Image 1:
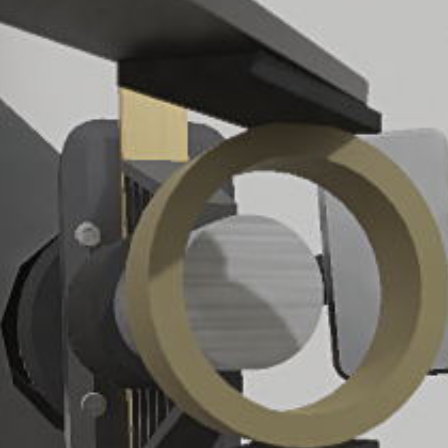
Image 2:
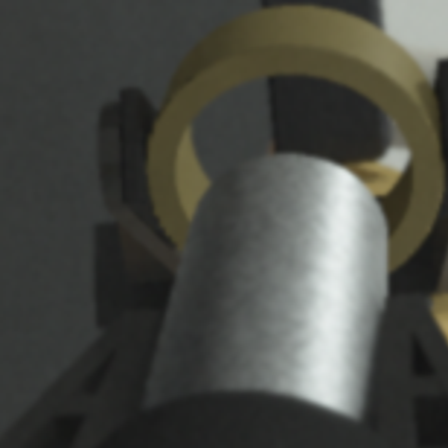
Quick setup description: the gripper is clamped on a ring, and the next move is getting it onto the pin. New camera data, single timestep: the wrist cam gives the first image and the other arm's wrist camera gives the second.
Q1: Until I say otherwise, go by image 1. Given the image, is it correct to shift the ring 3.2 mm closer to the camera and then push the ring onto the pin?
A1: No. That move goes the wrong way. Move the ring 3.2 mm farther from the camera. Then slide it straight on.
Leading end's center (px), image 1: (273, 291)
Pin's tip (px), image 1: (252, 292)
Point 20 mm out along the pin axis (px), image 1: (310, 280)
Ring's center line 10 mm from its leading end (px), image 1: (306, 285)
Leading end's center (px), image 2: (294, 179)
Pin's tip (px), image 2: (289, 238)
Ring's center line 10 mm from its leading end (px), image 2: (300, 134)
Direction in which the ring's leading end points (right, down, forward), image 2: [0.00, 0.39, -0.92]
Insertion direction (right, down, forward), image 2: [0.00, 0.39, -0.92]
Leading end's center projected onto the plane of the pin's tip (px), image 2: (282, 264)
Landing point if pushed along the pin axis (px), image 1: (229, 299)
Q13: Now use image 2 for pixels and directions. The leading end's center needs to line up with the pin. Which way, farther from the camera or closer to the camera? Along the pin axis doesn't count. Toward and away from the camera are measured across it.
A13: Closer
